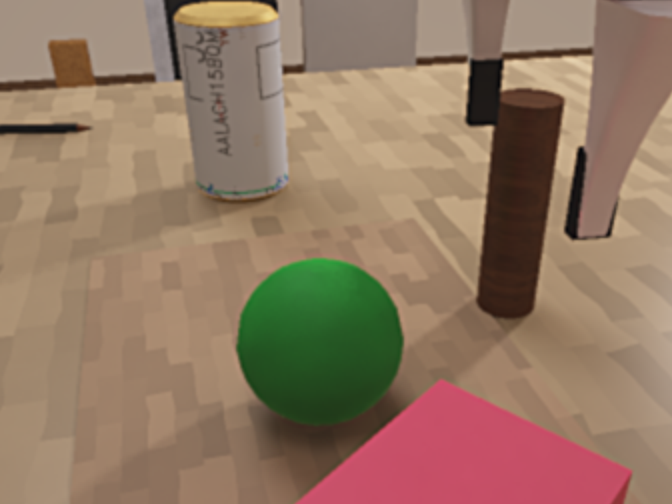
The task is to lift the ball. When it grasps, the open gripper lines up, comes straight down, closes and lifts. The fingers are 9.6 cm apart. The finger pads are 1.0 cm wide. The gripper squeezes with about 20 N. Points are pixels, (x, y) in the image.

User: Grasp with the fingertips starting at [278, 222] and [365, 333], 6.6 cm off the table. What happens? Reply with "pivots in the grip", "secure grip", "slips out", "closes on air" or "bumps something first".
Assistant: slips out
